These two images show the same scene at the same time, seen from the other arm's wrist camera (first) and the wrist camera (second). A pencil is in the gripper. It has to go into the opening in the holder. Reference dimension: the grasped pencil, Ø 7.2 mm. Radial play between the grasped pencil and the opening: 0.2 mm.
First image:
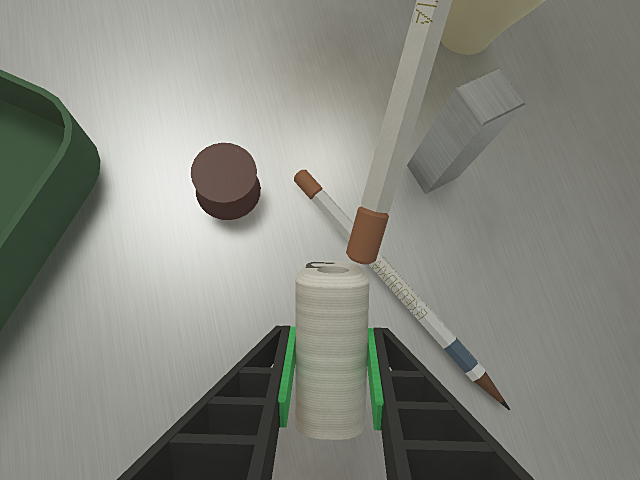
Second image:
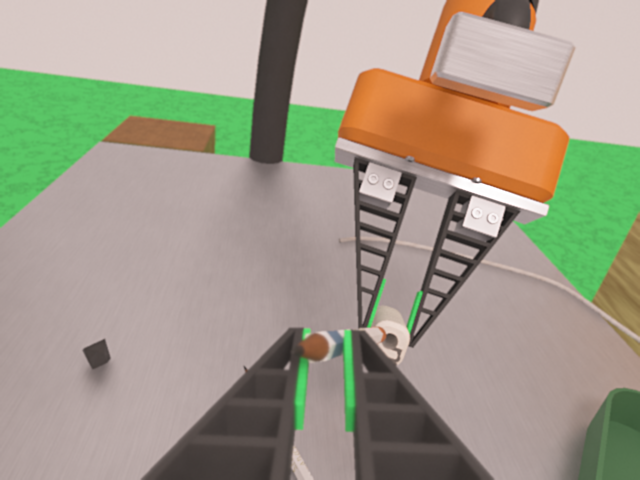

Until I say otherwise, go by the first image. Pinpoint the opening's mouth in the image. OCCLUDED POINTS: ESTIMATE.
(332, 269)
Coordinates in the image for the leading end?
(359, 259)
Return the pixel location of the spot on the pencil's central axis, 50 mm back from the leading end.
(425, 30)
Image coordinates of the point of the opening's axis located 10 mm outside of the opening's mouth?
(333, 228)
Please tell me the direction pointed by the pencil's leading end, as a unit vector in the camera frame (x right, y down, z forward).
[-0.23, 0.92, 0.31]
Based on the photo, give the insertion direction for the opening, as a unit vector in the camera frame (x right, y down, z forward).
[-0.01, 0.99, 0.15]
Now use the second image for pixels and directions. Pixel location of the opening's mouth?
(389, 341)
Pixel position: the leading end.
(378, 334)
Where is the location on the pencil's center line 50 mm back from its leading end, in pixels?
(360, 338)
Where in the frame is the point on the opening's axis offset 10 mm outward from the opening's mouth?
(391, 347)
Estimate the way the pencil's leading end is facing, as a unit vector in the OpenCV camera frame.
[0.25, 0.17, 0.95]
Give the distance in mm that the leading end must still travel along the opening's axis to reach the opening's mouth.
2.9 mm
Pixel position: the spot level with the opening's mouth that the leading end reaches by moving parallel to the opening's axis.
(378, 333)
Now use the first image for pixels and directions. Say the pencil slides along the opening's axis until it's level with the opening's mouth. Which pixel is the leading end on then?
(359, 272)
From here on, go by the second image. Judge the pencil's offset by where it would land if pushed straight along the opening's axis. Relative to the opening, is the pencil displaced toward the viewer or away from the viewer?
Toward the viewer
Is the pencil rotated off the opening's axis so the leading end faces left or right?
Right
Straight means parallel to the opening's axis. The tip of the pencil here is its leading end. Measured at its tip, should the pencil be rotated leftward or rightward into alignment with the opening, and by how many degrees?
Leftward, 6.7°
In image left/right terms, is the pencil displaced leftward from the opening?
Yes
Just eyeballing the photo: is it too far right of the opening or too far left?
It's too far left.
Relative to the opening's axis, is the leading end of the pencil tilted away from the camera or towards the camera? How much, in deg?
Away, 14.5 degrees
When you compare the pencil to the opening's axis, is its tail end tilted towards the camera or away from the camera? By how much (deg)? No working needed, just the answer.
Towards, 14.5 degrees
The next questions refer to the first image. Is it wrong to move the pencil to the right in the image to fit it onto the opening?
Yes
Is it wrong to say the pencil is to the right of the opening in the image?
No
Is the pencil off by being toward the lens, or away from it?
Toward the lens, 1.7 mm.
